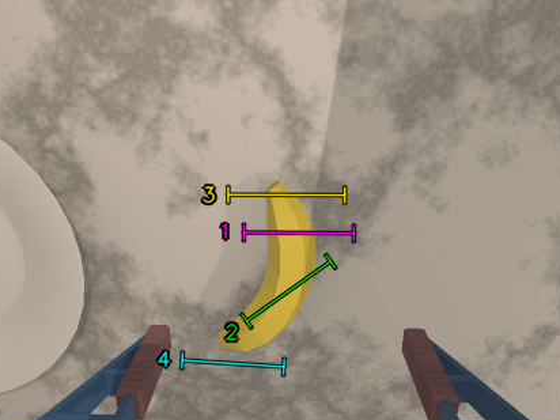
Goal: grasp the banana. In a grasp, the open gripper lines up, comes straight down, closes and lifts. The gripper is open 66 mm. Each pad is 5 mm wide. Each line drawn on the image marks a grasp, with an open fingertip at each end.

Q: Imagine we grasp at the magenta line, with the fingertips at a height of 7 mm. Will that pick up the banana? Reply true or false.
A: true
